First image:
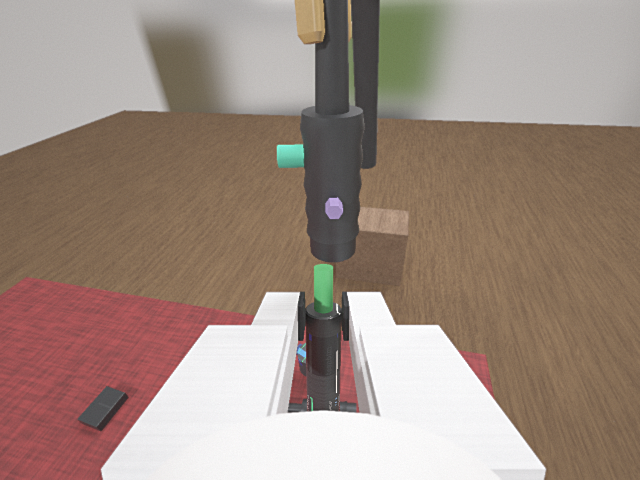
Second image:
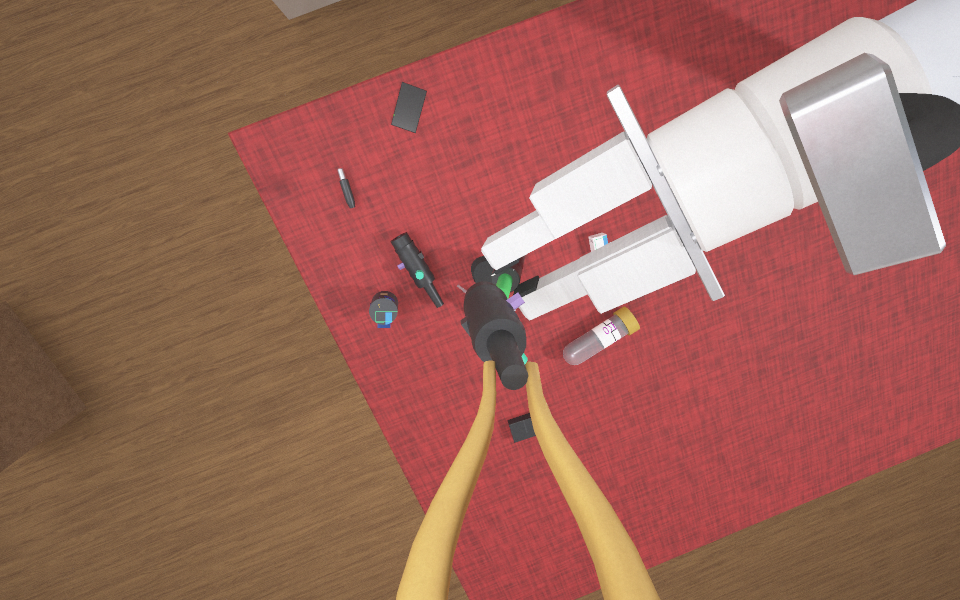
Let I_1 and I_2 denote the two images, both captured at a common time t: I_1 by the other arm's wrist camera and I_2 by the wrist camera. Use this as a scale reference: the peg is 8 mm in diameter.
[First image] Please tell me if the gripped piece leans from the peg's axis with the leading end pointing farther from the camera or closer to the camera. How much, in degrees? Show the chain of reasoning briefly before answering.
If it were straight, the gripped piece would be seen about 72° from end-on
It's seen about 54° from end-on
Its rear end leans 72 - 54 = 18° closer to the camera, so its leading end points farther from the camera
So: 18° farther
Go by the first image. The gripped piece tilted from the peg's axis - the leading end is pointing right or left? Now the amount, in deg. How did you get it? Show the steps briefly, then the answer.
Leading end at x=333, y=248
50 mm back along its center line: x=332, y=129
If it were straight, that would be at x=334, y=124
The difference has a component of 2.5 px left
At about 2.78 px/mm, that's 2.5 / 2.78 = 0.9 mm
Its rear end leans asin(0.9 / 50) = 1° that way, so its leading end points right
So: 1° right
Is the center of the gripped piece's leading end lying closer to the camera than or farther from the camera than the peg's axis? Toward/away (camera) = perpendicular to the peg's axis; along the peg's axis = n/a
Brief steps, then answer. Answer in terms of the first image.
The first image: leading end at x=333, y=248, peg at x=323, y=267
The second image: leading end at x=483, y=300, peg at x=501, y=295
Let g be the gap along the axis, d the offset away from the first image's camera, and s the offset to the right in the first image
s ≈ 4.0 mm
In the first image it looks 8.0 mm out along the axis: 0.93 g + 0.37 d - 0.01 s = 8.0
In the second image it looks -7.7 mm across the axis (right is positive): -0.69 d - 0.72 s = -7.7
Solving: g = 5.9 mm, d = 7.0 mm
So: Farther
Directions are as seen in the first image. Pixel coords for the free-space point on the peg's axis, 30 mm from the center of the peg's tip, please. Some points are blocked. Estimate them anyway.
x=323, y=195
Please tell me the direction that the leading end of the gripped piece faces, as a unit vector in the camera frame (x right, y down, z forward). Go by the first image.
[0.02, 0.81, 0.58]
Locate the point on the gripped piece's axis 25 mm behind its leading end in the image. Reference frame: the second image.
x=490, y=316
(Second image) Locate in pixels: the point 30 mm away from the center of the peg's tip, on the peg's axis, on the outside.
x=492, y=323
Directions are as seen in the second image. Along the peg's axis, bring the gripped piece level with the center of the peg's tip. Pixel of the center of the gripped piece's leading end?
x=485, y=295
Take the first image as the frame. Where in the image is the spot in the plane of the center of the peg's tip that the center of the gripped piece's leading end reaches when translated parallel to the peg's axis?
x=332, y=261
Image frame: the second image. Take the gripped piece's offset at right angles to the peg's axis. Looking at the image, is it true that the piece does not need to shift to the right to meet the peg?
No
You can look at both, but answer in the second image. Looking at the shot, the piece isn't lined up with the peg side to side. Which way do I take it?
Right
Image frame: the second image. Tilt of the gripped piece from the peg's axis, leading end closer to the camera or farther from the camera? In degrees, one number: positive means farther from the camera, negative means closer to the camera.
13
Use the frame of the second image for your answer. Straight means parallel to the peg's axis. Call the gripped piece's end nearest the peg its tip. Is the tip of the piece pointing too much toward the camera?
No
